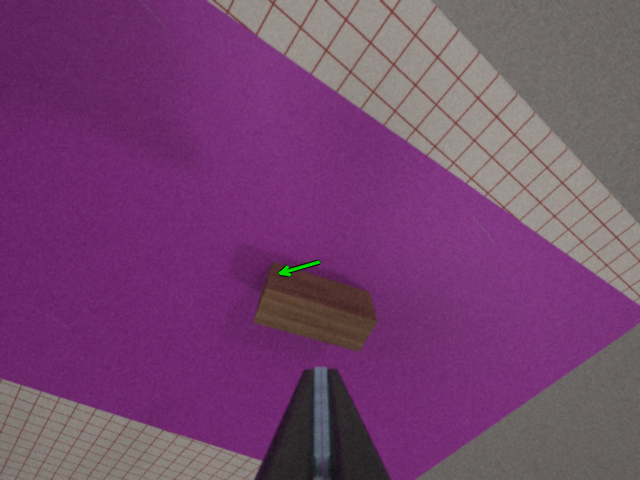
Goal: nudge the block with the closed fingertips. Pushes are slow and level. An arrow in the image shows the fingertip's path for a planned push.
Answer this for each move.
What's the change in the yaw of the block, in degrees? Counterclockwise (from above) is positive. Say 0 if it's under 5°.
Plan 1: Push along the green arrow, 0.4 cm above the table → 17
